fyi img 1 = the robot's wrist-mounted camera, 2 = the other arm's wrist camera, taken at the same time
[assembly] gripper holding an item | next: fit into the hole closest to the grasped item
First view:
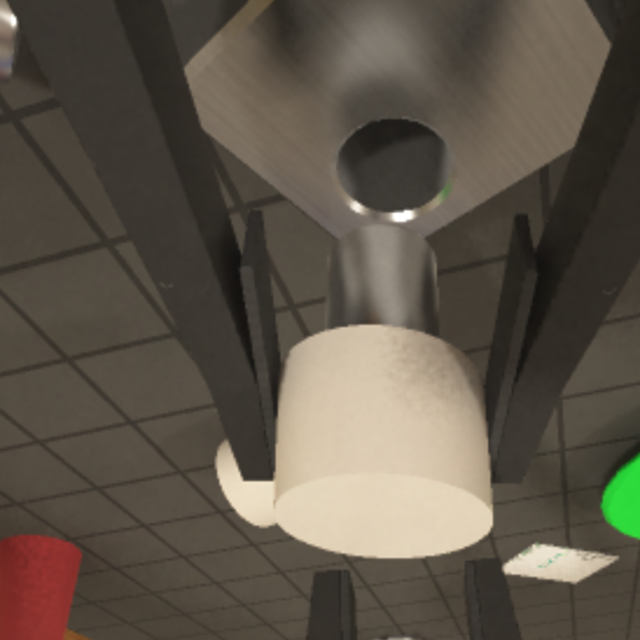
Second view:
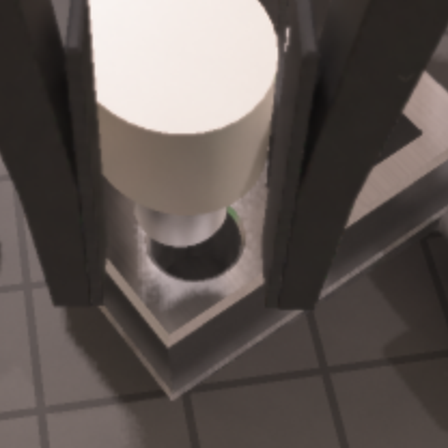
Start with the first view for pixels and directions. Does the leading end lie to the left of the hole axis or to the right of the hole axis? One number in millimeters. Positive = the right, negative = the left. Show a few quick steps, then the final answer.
Leading end at (381, 261), hole at (393, 173)
Gap along the axis ≈ 16.8 mm
Pushed straight in, it lands at (381, 188)
Its miss has a component of 13.0 px to the left
Scale that way ≈ 5.65 px/mm
Offset = 13.0 / 5.65 = 2.3 mm
Answer: -2.3
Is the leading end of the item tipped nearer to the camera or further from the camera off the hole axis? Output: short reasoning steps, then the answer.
If it were straight, the item would be seen about 48° from end-on
It's seen about 49° from end-on
Its rear end leans 49 - 48 = 1° further from the camera, so its leading end points nearer to the camera
Answer: Nearer
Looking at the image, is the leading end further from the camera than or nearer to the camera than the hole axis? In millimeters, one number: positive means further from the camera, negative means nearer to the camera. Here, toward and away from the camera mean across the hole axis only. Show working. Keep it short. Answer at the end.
The first view: leading end at (381, 261), hole at (393, 173)
The second view: leading end at (180, 207), hole at (195, 237)
Let g be the gap along the axis, d the offset away from the first view's camera, and s the offset to the right in the first view
s ≈ -2.3 mm
In the first view it looks 13.6 mm out along the axis: 0.67 g + 0.74 d + 0.01 s = 13.6
In the second view it looks 6.1 mm out along the axis: 0.52 g - 0.85 d - 0.08 s = 6.1
Solving: g = 16.7 mm, d = 3.3 mm
Answer: 3.3
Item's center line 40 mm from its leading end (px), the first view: (384, 474)
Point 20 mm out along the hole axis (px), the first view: (395, 262)
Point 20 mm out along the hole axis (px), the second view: (192, 184)
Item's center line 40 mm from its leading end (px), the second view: (173, 74)
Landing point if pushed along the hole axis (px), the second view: (183, 250)
